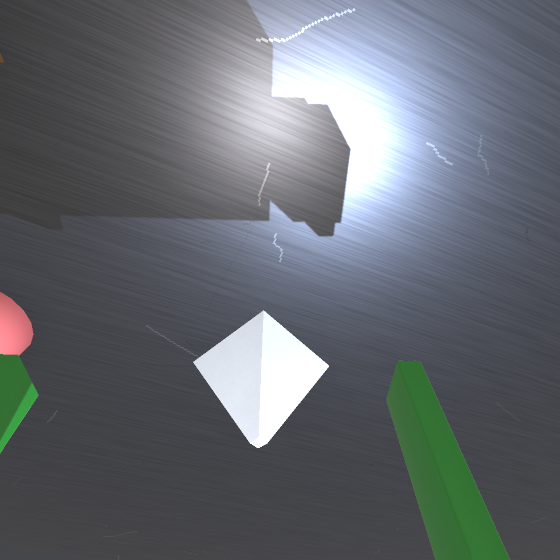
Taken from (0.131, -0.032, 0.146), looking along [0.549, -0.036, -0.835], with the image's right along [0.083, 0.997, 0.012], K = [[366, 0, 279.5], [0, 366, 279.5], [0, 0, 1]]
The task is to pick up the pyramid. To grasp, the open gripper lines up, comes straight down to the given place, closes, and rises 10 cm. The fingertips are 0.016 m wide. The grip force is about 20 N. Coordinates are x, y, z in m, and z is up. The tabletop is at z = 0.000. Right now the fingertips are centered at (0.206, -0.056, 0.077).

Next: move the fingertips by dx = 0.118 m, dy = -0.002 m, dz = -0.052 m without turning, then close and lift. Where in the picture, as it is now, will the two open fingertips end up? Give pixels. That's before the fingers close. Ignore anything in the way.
(175, 446) and (346, 448)

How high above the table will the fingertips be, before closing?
0.024 m

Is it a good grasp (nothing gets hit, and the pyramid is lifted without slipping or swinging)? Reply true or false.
false

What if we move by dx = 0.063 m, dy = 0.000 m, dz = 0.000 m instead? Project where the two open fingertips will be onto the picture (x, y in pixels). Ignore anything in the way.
(110, 492) and (376, 493)

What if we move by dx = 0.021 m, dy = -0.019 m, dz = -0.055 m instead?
(82, 312) and (309, 316)
